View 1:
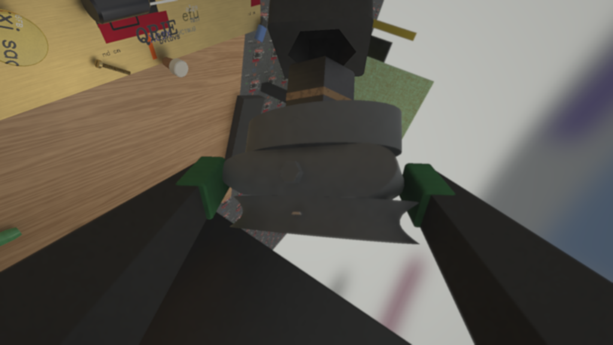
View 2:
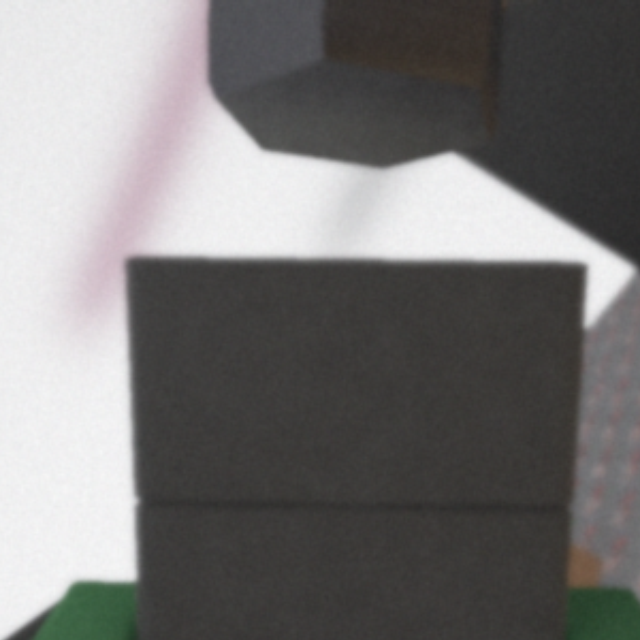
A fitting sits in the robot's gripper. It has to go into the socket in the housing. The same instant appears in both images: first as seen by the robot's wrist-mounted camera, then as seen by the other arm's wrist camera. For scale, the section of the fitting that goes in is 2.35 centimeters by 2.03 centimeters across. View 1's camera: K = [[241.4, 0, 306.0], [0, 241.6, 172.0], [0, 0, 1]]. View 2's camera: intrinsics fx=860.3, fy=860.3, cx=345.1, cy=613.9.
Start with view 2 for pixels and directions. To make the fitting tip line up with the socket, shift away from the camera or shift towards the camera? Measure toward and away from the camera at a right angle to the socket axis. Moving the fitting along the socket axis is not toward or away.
away

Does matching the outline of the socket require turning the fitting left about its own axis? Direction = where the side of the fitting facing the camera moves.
yes

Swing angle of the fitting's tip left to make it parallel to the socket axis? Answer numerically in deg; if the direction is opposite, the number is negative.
-1.7

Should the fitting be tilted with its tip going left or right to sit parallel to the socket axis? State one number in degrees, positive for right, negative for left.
1.7

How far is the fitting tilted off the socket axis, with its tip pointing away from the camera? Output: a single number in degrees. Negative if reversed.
-0.7

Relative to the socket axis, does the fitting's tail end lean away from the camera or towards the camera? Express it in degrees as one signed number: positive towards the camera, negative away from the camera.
-0.7
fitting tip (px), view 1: (319, 78)
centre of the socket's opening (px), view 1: (321, 53)
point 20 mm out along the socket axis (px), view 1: (319, 105)
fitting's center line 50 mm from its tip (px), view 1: (309, 233)
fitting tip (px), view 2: (358, 123)
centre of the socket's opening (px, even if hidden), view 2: (355, 293)
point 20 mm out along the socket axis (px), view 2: (359, 27)
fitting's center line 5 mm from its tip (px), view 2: (361, 51)
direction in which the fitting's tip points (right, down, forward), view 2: [-0.04, 0.98, 0.19]
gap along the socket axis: 12 mm
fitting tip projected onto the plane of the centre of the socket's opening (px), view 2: (356, 286)
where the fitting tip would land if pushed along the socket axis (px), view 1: (320, 46)

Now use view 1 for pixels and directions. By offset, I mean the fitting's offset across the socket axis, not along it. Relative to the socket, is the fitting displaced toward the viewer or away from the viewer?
Toward the viewer

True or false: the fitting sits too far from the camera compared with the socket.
False
